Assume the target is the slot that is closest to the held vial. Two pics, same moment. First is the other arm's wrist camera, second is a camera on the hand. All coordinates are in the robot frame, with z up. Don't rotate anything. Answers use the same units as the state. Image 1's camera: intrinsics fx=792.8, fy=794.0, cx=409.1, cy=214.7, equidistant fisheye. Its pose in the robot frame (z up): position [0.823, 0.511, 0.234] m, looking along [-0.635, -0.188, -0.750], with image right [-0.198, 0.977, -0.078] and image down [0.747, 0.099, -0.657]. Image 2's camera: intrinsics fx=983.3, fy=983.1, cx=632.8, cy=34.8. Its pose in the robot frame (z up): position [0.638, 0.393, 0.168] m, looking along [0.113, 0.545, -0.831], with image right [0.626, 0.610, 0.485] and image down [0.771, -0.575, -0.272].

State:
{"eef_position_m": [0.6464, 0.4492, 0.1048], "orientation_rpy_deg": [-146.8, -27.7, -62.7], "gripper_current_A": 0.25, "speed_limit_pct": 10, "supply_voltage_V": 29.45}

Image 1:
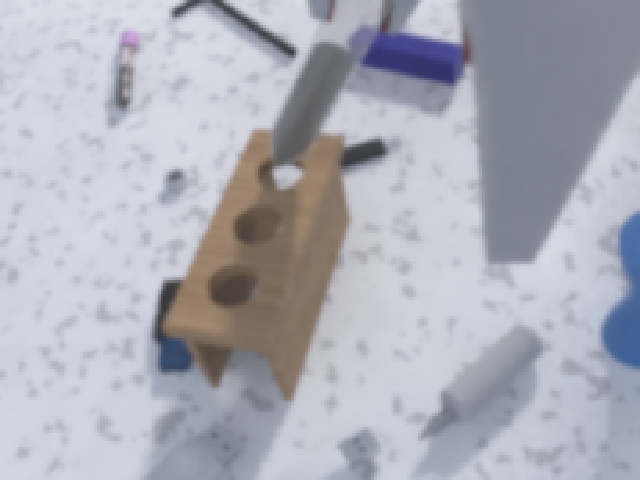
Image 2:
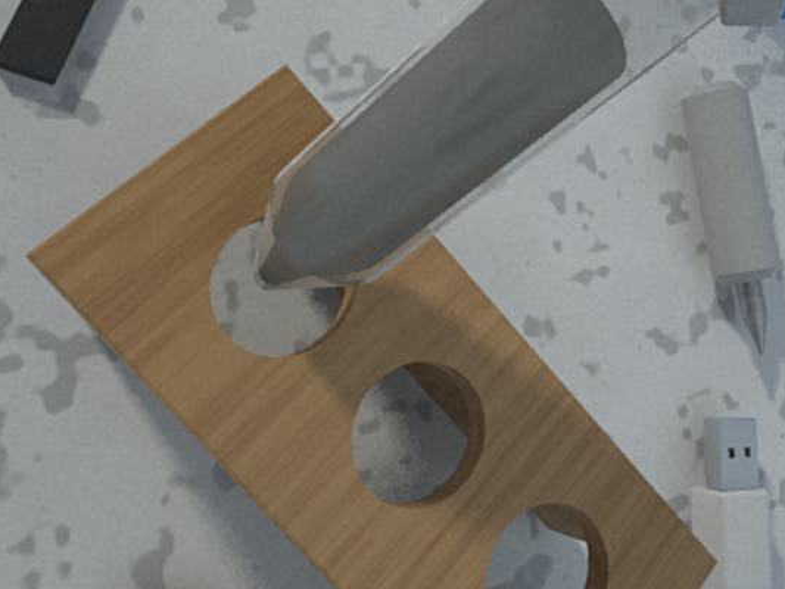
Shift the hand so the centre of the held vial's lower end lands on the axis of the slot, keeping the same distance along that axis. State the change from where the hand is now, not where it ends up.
[0.0022, 0.0011, 0.0000]
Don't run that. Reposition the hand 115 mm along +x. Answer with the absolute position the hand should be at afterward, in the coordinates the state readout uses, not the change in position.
[0.7614, 0.4492, 0.1048]
